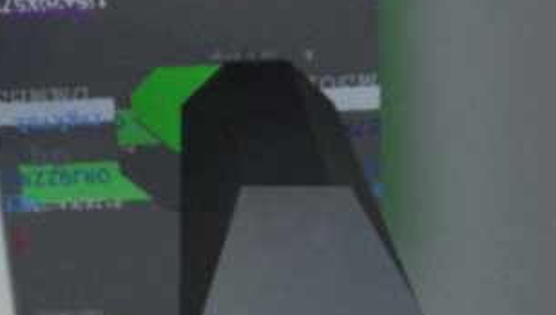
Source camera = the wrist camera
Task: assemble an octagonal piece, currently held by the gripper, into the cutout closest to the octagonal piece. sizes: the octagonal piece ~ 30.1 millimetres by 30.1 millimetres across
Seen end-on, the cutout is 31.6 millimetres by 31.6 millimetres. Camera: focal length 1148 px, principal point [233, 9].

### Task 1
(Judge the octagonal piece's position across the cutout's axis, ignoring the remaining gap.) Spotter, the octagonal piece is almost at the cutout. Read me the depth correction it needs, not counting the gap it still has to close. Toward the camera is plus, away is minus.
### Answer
-3 mm
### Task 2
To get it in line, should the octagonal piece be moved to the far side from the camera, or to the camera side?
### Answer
To the far side from the camera, 3 mm.
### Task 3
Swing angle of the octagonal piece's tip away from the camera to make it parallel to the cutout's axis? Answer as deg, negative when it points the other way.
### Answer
-6
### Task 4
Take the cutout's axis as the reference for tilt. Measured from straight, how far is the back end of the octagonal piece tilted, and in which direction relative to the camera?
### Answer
6°, toward the camera
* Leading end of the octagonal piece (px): [257, 134]
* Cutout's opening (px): [195, 140]
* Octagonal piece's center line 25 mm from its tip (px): [266, 181]
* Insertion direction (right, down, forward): [0.02, -0.32, 0.95]
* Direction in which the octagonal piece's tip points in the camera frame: [-0.04, -0.23, 0.97]
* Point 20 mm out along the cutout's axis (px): [189, 187]
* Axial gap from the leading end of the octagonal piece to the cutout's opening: 2 mm
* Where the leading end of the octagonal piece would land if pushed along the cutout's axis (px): [257, 129]
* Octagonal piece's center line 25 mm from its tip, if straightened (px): [257, 194]
